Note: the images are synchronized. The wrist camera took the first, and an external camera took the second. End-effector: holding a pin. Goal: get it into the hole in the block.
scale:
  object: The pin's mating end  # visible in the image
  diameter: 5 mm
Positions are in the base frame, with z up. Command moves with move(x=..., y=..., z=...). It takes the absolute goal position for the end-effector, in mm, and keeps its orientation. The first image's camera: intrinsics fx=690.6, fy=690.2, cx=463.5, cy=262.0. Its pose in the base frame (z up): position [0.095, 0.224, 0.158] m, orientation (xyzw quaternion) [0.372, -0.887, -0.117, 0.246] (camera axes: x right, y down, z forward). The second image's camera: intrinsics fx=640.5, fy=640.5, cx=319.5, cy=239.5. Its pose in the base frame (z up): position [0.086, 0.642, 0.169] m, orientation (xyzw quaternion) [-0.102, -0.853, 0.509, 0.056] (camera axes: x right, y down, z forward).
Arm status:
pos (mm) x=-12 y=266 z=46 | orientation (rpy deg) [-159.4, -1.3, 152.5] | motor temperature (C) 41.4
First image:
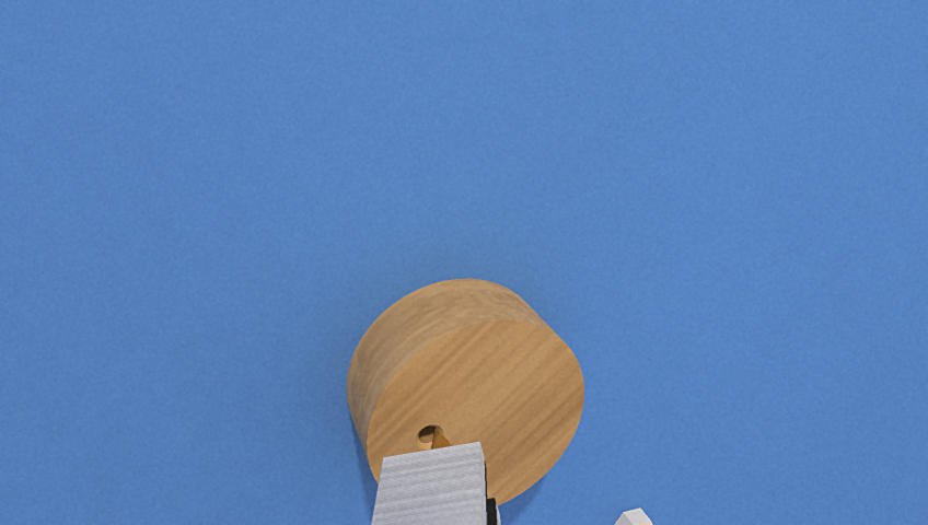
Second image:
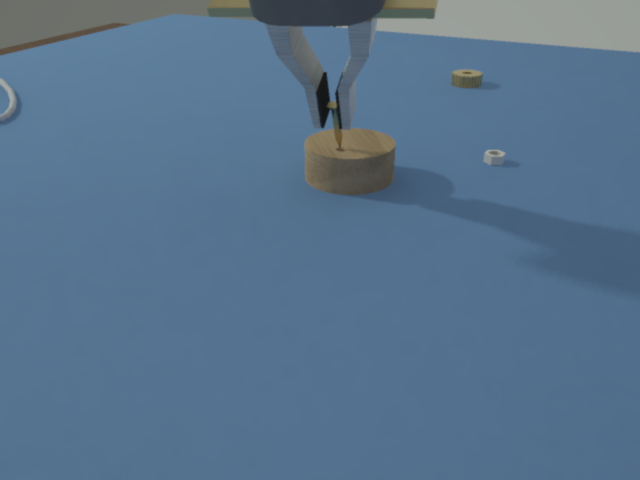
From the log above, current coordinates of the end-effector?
x=-12 y=266 z=46

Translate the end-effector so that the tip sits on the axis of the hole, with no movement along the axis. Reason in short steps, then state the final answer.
Now at x=-12 y=266 z=46
Move by x=0 y=2 z=0
x: -12 + 0 = -12
y: 266 + 2 = 268
z: 46 + 0 = 46
So: move(x=-12, y=268, z=46)
